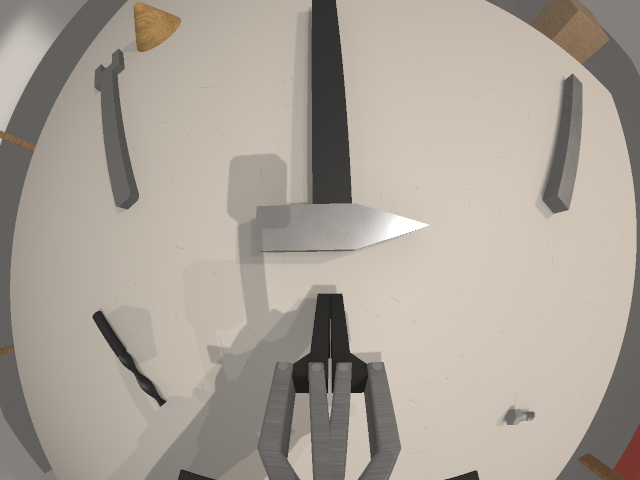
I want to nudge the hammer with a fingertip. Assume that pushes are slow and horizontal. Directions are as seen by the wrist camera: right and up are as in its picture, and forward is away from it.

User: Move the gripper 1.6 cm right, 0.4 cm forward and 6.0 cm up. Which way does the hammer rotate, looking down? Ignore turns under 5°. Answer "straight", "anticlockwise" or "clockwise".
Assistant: anticlockwise

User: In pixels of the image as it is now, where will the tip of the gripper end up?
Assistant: [354, 208]

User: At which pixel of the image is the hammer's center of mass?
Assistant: [327, 204]

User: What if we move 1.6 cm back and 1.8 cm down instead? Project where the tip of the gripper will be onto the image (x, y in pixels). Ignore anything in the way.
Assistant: [330, 340]
